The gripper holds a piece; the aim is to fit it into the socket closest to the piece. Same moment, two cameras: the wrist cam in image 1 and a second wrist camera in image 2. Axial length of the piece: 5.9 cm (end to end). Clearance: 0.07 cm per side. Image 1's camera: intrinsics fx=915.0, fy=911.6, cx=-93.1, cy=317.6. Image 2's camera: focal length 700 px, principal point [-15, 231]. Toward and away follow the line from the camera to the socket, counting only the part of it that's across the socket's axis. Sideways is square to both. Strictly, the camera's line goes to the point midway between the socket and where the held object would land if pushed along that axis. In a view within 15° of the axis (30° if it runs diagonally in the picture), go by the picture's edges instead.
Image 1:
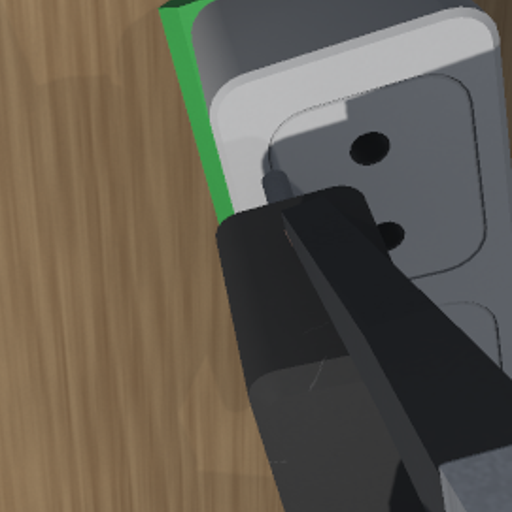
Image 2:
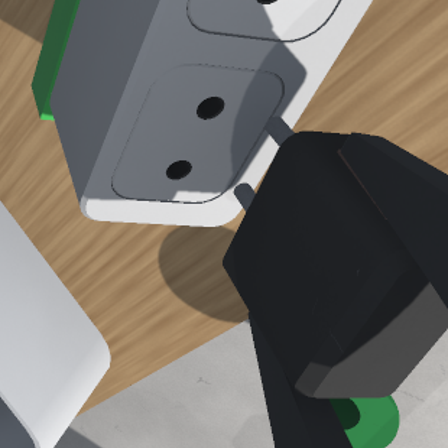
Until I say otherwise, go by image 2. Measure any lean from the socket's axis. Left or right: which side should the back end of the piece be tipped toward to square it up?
Left
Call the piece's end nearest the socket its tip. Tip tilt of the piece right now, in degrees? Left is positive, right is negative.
+5°
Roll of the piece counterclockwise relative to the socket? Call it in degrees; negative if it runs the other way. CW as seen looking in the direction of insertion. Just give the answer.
0
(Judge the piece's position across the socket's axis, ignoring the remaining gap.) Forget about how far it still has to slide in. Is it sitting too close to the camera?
No
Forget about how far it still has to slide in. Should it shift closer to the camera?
Yes
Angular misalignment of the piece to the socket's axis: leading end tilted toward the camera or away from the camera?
away
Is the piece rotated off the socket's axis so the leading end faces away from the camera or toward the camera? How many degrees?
away, 5 degrees
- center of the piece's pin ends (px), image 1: [284, 219]
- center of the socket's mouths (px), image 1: [377, 194]
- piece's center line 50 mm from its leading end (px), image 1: [345, 419]
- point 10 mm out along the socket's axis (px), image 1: [391, 221]
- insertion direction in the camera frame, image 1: [0.17, -0.58, 0.80]
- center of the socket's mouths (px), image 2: [194, 140]
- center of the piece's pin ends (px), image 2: [256, 157]
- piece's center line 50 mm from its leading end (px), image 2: [369, 304]
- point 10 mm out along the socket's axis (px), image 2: [207, 168]
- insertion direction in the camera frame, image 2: [-0.11, -0.72, 0.68]
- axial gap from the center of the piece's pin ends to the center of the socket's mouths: 3 mm
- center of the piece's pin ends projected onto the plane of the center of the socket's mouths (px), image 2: [252, 150]
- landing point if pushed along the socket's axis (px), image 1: [281, 212]
